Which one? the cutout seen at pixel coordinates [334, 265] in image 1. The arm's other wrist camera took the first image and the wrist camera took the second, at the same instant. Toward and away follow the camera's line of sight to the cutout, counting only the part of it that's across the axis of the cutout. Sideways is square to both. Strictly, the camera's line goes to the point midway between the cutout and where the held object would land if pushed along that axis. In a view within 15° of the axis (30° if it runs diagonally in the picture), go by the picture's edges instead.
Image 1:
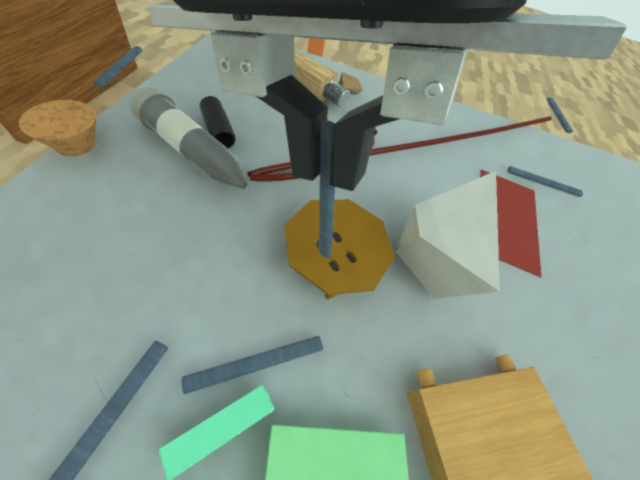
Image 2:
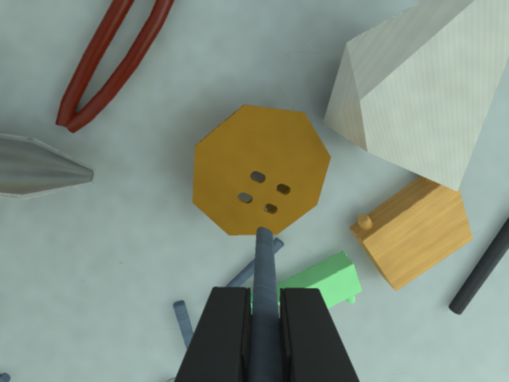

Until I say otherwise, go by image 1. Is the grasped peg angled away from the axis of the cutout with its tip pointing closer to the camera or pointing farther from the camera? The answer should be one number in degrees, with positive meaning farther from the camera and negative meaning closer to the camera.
-11
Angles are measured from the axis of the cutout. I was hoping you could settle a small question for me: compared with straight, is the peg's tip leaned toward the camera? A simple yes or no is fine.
Yes
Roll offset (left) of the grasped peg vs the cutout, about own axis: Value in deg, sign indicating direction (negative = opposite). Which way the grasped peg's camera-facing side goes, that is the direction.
-4
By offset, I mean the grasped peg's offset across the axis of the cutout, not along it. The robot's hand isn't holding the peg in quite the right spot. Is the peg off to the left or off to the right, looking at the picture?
It's off to the left.
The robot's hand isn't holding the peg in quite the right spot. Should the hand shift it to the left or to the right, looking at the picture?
It should shift it to the right.
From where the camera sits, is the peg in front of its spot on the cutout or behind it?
in front
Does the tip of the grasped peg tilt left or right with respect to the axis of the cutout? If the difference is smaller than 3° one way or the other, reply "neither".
Right
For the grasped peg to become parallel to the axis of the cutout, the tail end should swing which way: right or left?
Right
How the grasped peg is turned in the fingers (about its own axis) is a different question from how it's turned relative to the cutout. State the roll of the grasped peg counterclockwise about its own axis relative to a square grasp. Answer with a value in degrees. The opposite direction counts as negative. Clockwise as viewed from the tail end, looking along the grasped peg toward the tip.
-28
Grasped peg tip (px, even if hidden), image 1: (325, 253)
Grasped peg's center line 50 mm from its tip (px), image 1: (328, 161)
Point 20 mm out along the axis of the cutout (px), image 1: (343, 246)
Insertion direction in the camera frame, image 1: [-0.16, 0.55, 0.82]
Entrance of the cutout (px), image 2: (270, 208)
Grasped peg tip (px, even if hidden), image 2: (264, 232)
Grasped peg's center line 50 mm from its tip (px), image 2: (265, 341)
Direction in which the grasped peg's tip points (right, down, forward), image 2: [0.05, -0.28, 0.96]
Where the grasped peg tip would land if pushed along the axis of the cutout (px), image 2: (257, 216)
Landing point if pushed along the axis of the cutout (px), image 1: (320, 265)
